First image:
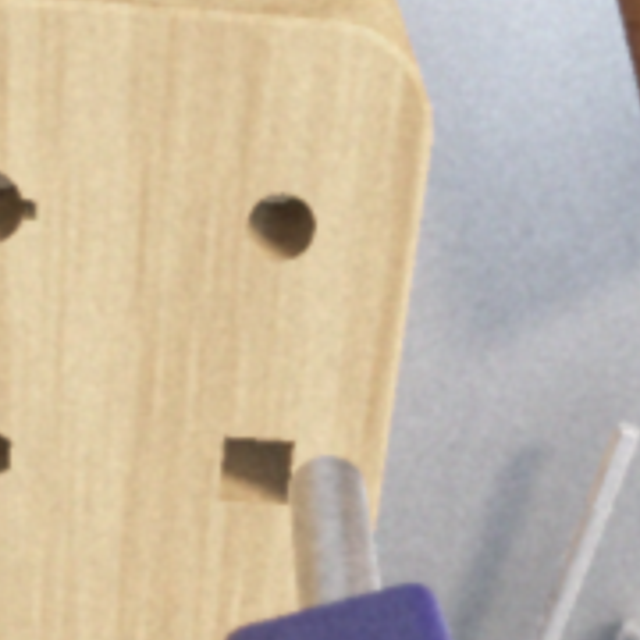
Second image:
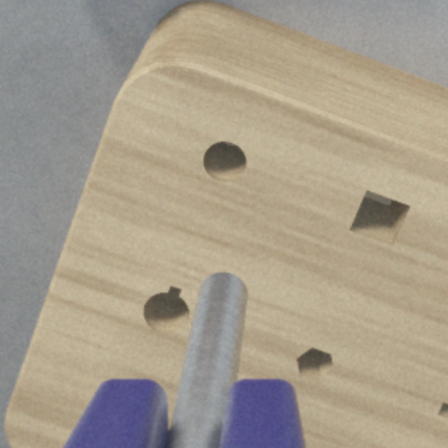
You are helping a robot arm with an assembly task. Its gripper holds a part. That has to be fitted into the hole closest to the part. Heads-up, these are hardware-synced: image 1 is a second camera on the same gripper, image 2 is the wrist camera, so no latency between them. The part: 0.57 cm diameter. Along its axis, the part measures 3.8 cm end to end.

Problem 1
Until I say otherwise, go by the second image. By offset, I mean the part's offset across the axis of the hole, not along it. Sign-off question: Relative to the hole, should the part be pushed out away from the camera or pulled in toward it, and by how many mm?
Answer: Out away from the camera, 1.7 mm
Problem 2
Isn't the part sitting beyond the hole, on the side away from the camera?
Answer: No
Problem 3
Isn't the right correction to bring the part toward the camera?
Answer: No
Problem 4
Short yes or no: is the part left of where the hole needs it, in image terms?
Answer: No
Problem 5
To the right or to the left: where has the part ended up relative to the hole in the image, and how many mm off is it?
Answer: To the right, 3.6 mm
